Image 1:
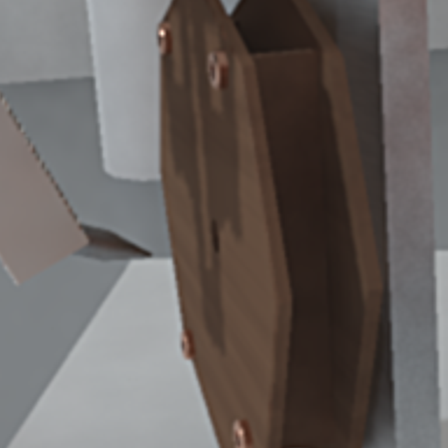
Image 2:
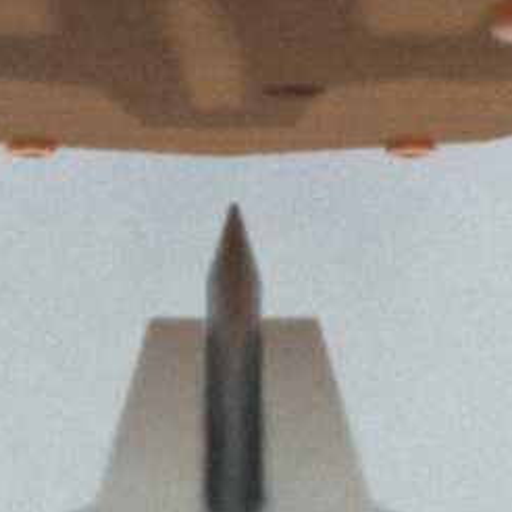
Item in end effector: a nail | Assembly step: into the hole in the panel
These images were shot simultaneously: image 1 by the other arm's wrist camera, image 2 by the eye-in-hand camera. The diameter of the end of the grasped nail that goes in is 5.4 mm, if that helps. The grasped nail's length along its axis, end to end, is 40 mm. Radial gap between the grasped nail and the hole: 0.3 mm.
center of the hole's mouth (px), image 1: (215, 235)
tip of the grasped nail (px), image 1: (151, 255)
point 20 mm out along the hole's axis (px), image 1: (97, 251)
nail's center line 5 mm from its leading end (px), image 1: (123, 249)
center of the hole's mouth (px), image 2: (292, 91)
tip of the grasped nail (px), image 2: (234, 204)
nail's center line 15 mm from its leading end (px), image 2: (233, 349)
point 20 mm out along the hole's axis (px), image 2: (292, 303)
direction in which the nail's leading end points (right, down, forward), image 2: [0.00, -0.95, 0.30]
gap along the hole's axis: 10.3 mm
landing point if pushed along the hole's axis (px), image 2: (234, 98)
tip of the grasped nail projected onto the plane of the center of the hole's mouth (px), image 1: (209, 247)

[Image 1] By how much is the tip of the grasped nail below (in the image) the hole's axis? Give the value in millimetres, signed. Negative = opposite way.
1.9

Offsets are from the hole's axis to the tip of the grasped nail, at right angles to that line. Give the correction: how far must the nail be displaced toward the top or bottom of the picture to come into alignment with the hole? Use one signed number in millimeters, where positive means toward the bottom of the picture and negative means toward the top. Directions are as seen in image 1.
-1.9 mm

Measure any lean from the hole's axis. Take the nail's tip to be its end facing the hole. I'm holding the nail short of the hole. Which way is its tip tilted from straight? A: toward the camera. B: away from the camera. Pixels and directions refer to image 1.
B

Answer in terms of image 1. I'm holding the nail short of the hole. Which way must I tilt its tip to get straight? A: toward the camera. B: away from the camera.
A

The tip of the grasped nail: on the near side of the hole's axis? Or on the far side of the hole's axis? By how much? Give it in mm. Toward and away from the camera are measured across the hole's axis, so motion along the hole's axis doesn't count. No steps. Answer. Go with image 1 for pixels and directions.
6.3 mm to the far side

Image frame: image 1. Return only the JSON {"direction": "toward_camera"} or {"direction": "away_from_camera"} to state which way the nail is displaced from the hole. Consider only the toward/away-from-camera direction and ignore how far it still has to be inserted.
{"direction": "away_from_camera"}

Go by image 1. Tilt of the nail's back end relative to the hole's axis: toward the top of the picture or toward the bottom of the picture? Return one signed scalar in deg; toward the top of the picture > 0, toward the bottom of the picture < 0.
20

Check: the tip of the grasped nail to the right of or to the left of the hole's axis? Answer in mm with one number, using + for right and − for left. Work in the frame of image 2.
-5.6

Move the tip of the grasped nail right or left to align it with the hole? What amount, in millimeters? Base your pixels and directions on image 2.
5.6 mm right
